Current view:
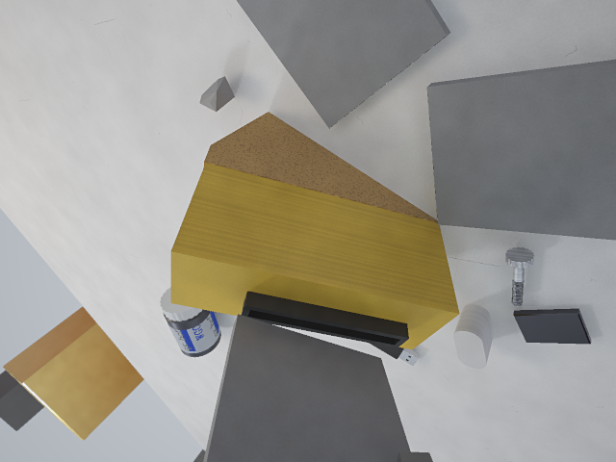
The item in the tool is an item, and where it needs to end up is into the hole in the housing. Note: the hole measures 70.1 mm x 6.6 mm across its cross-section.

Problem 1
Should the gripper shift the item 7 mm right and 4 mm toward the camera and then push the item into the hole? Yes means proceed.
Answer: No. Tilt the item's back end 6 degrees left and 25 degrees away from the camera, pivoting on its leading end. Turn it 6 degrees counterclockwise, as seen from its back end. Then make that move, and push it straight in.
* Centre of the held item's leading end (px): (309, 341)
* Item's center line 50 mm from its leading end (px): (317, 446)
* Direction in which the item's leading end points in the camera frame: [-0.05, -0.40, 0.91]
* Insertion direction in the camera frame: [0.07, -0.76, 0.65]
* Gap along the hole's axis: 5 mm
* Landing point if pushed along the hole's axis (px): (310, 331)
